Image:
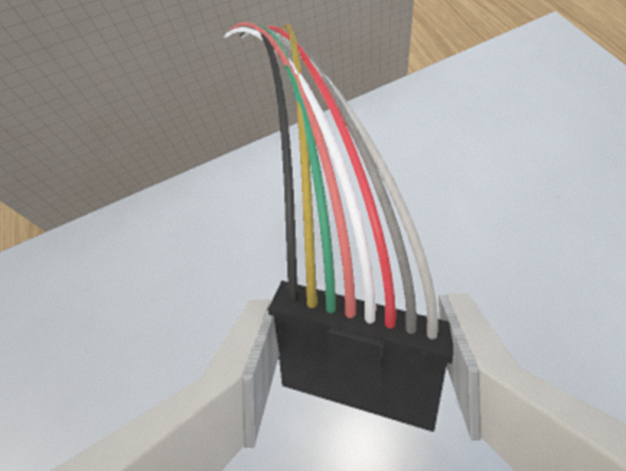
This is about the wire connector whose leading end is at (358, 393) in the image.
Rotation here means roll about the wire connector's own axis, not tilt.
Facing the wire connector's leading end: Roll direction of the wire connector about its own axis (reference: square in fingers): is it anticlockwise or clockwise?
Anticlockwise
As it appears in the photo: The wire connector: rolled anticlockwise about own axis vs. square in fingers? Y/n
No
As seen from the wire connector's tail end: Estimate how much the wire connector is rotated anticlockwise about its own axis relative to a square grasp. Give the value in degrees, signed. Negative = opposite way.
-16
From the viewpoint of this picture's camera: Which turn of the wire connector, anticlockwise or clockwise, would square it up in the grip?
Anticlockwise
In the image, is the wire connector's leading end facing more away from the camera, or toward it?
Away
